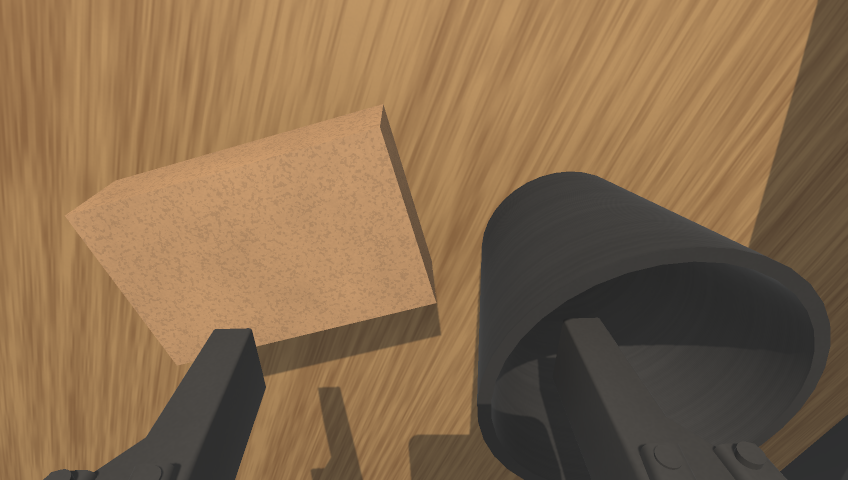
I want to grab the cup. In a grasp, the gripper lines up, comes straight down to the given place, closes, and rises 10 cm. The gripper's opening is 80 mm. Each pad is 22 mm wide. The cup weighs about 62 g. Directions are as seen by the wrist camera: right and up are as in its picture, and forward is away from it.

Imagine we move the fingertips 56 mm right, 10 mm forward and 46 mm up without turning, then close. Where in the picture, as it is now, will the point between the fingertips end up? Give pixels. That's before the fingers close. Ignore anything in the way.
(605, 189)

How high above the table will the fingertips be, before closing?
31 mm

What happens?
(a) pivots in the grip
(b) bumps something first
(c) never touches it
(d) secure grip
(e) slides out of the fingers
e
